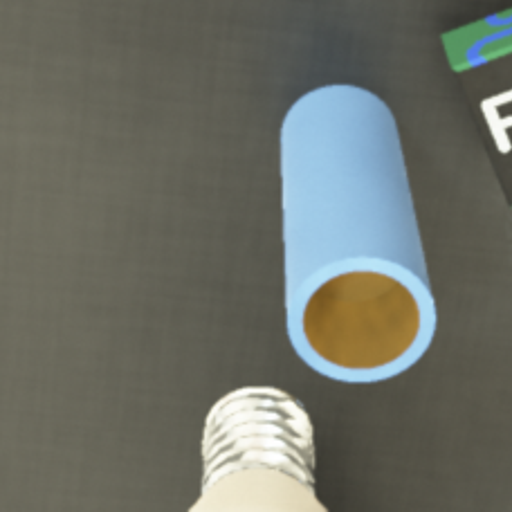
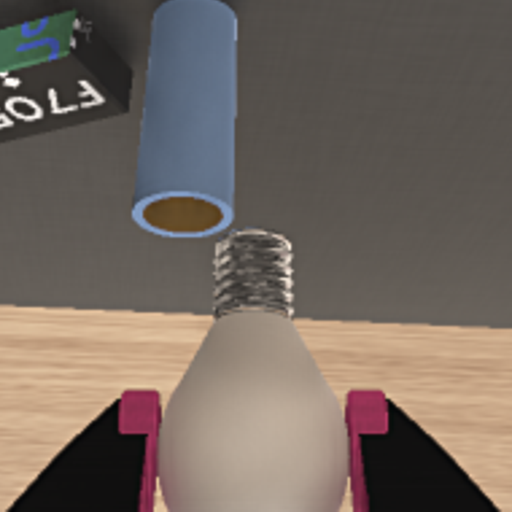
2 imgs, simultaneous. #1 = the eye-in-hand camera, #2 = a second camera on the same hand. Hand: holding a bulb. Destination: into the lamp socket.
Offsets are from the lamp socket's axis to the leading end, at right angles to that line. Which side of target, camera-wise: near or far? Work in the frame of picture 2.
Near.

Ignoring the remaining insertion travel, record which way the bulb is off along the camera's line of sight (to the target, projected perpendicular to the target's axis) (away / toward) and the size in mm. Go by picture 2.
Toward, 8.1 mm

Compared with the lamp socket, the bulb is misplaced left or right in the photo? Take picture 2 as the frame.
Right

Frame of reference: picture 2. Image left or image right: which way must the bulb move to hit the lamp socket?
Image left

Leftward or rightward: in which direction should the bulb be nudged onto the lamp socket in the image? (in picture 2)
Leftward
